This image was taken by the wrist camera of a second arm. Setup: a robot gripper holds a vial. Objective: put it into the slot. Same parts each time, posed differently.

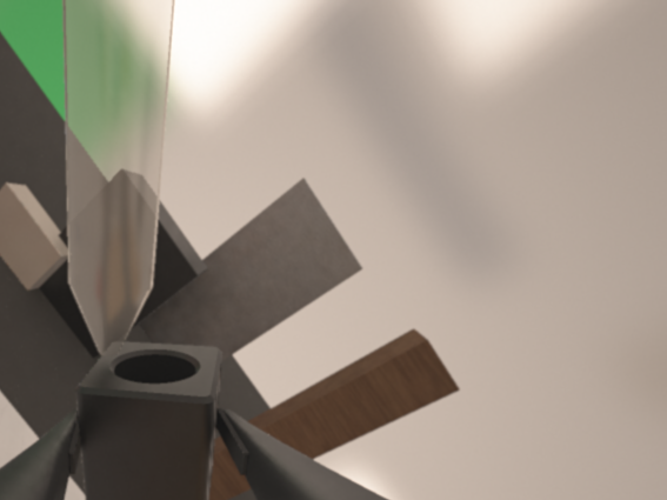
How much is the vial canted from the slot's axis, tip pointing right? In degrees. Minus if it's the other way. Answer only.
-4

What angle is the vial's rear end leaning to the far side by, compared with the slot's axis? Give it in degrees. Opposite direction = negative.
-4

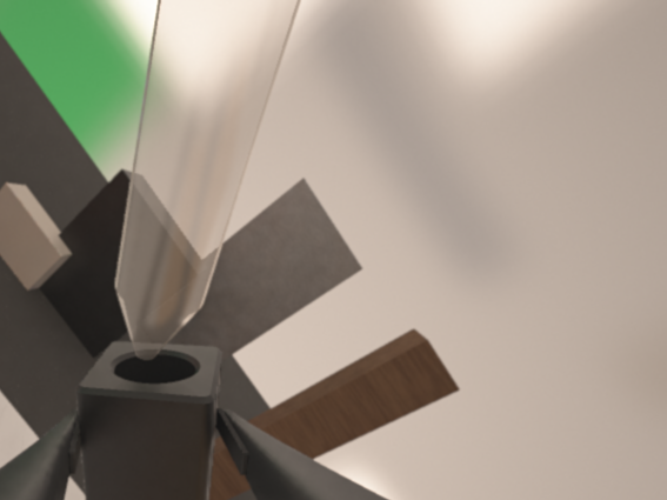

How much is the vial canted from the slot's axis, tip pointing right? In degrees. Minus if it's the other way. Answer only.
-11

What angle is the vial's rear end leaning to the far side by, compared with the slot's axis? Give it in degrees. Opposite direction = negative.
-18

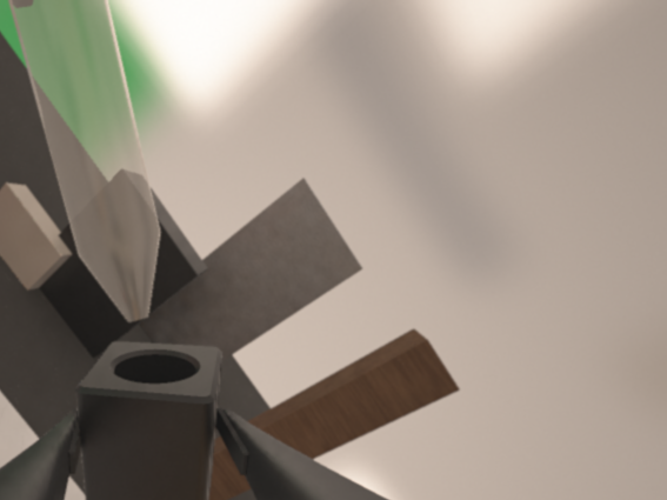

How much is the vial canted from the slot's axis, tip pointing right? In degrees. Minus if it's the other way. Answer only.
+14

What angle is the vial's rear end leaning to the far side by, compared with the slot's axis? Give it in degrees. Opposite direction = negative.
+14

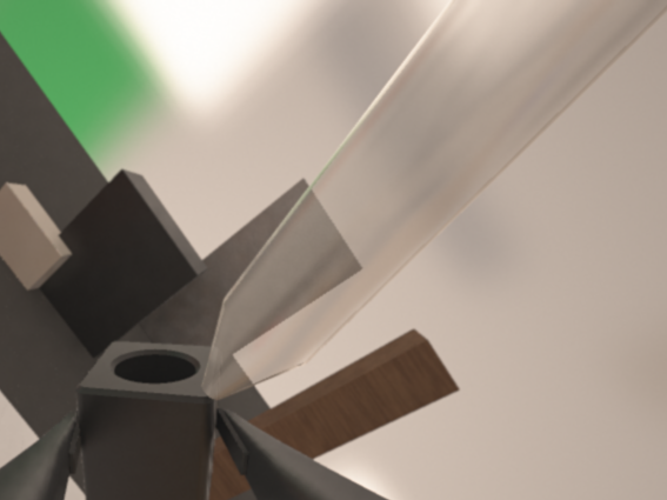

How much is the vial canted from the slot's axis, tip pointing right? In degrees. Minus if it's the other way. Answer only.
-31

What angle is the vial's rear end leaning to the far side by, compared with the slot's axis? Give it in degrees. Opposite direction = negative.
-12

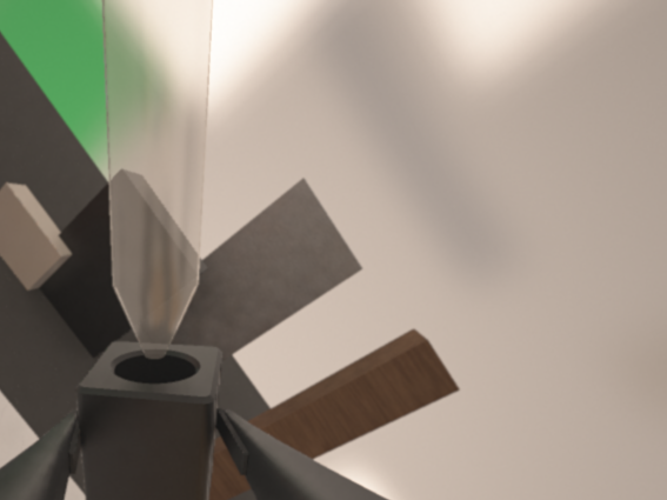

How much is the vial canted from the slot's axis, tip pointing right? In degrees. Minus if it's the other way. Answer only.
0

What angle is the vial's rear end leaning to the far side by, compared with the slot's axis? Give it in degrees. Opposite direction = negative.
0

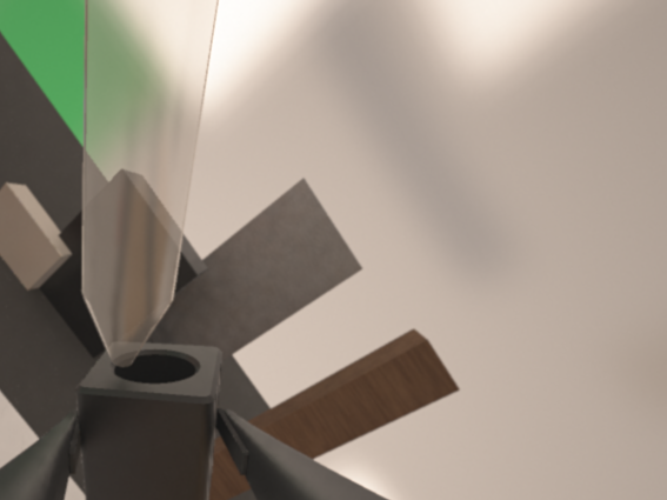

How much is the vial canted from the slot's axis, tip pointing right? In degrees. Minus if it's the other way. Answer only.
-6

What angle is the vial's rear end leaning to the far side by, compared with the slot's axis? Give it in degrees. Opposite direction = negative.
-12

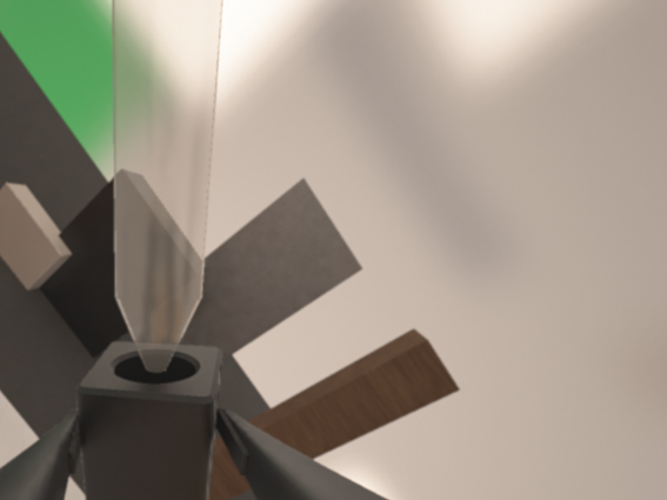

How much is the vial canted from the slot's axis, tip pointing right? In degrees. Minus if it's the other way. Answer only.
-1

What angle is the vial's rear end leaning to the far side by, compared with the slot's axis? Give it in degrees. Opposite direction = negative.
+3

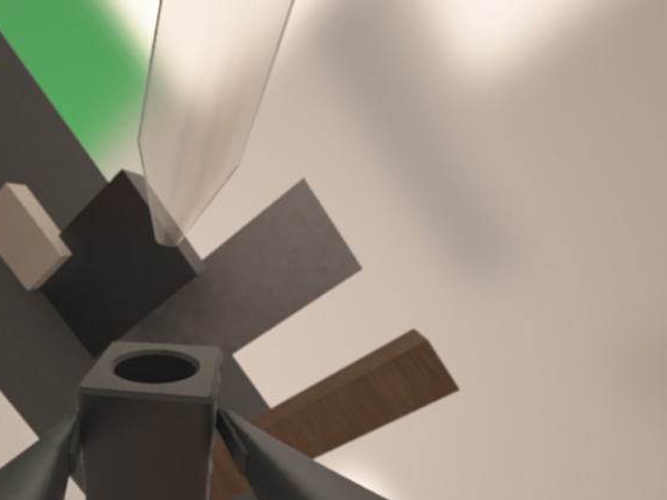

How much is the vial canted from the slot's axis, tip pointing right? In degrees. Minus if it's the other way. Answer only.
-12

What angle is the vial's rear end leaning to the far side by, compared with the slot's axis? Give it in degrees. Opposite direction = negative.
-19
